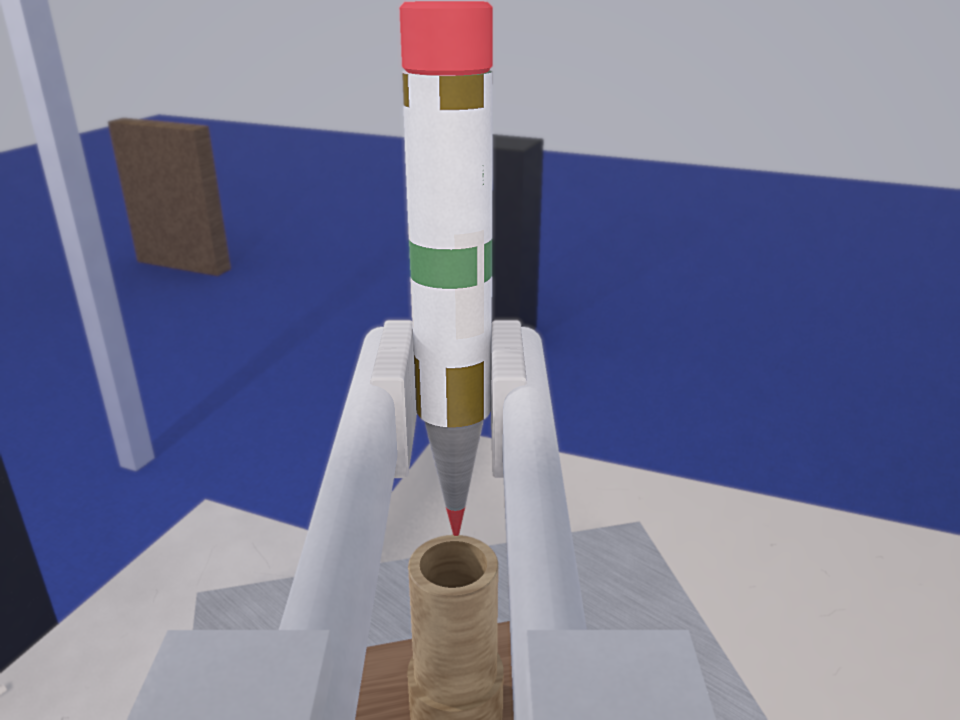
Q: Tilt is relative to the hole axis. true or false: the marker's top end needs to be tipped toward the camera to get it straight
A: true

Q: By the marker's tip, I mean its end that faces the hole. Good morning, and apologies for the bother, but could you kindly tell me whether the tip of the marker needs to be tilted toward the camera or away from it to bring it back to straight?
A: Away

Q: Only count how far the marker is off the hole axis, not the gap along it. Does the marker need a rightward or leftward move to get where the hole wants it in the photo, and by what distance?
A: Leftward, 0.9 mm

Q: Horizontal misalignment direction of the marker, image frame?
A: right

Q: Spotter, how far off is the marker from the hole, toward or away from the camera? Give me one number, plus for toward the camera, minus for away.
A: +9.1 mm
